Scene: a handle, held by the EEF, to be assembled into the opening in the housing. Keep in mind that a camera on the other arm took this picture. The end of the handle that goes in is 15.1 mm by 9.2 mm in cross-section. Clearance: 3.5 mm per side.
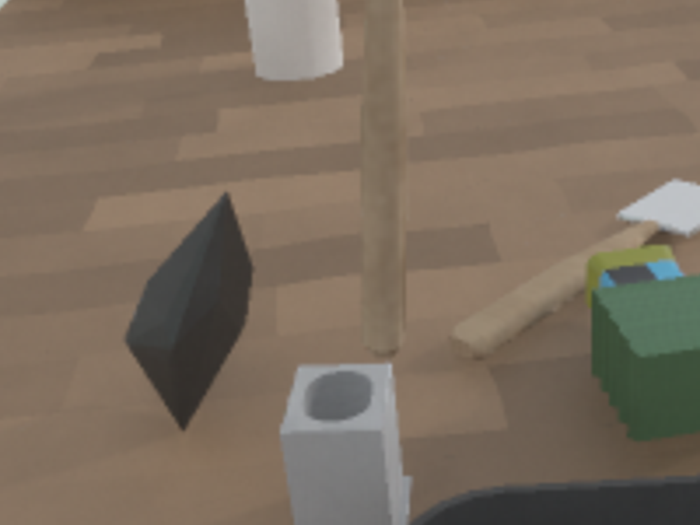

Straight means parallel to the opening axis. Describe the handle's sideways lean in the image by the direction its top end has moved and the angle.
Right, 5°
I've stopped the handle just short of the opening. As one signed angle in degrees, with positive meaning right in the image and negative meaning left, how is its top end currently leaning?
5°
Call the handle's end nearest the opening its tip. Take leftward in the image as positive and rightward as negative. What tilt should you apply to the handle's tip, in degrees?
-5°
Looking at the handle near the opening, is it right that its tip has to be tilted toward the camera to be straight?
Yes
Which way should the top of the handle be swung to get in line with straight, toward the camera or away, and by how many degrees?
Away from the camera, 2°
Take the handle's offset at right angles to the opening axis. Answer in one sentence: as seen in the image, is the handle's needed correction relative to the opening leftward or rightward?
Its needed correction is leftward.
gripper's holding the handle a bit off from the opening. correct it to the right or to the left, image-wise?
to the left
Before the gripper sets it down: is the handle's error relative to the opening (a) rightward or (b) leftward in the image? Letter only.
a
